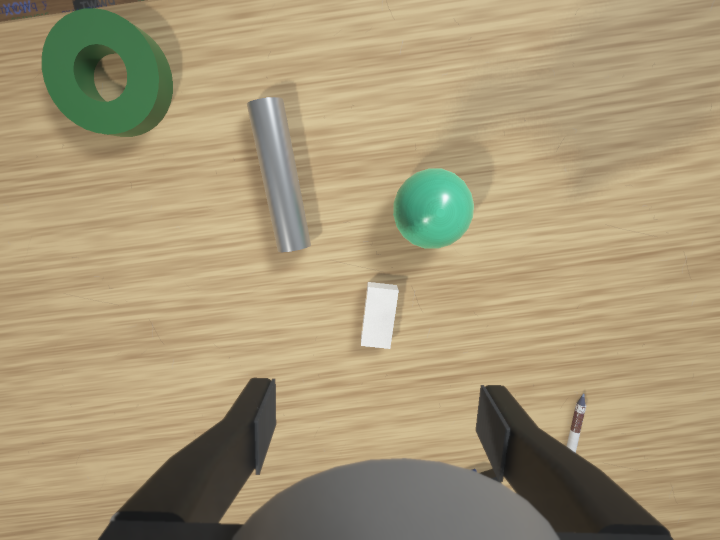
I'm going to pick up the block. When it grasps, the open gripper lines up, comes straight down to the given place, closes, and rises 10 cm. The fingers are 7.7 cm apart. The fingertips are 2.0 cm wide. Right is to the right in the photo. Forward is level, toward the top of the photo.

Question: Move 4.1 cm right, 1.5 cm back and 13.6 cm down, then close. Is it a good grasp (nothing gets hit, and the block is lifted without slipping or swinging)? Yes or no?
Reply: No

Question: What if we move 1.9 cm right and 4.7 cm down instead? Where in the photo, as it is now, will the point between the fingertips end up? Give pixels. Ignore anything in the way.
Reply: (410, 352)

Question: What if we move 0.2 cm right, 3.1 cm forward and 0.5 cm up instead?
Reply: (385, 333)

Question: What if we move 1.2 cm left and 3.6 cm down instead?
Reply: (347, 361)
